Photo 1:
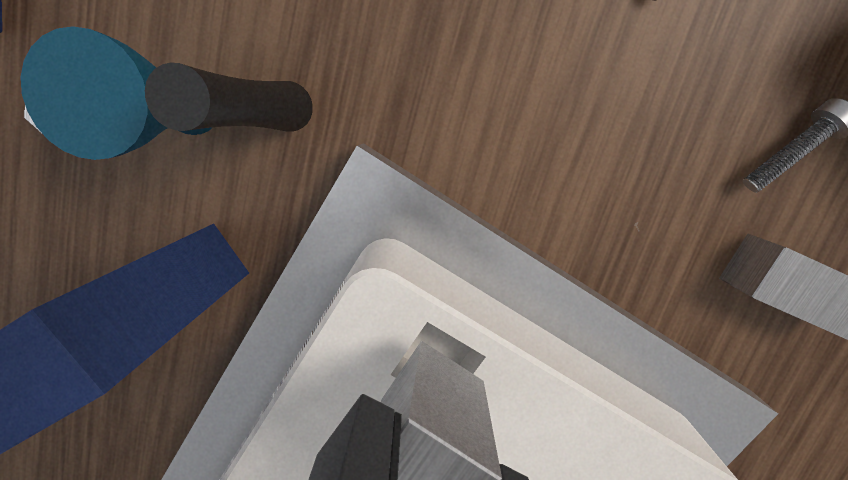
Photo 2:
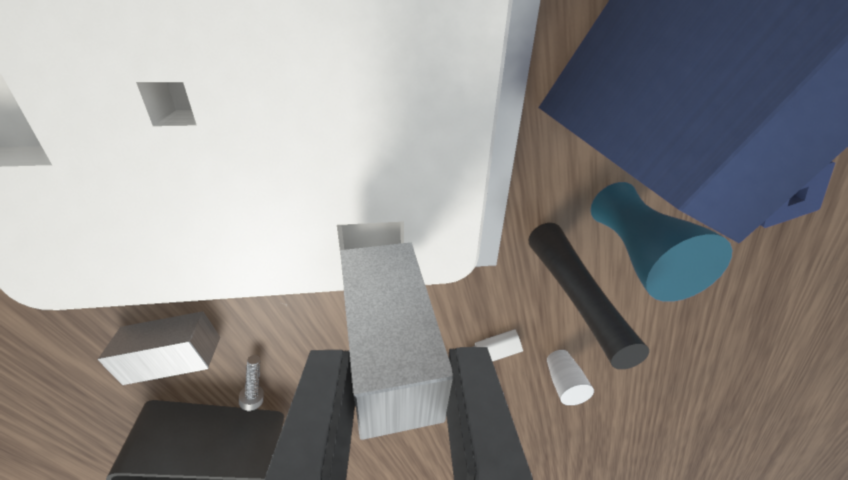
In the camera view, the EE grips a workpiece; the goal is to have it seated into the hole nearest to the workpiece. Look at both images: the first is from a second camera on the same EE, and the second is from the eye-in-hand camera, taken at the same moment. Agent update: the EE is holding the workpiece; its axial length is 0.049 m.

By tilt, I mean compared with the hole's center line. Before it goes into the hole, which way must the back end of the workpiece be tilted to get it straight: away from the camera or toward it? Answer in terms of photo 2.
The back end must be tilted 6.1° toward the camera.
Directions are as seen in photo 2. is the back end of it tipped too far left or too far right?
right
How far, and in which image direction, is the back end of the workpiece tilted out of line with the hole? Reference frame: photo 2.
5.9° to the right
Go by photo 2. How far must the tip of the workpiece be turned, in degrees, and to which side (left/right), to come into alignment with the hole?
5.9 degrees, right
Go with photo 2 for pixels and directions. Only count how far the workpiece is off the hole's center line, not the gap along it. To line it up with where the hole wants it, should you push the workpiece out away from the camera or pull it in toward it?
Push out
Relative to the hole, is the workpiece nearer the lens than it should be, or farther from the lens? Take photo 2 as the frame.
Nearer
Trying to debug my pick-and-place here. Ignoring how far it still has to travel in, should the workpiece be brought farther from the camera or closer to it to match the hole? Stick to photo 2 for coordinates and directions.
Farther
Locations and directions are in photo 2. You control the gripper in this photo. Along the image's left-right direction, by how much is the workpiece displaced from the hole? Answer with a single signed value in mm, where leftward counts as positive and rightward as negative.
-1.4 mm
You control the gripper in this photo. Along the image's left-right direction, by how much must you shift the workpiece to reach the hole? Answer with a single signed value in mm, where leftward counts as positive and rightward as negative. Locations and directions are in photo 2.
+1.4 mm
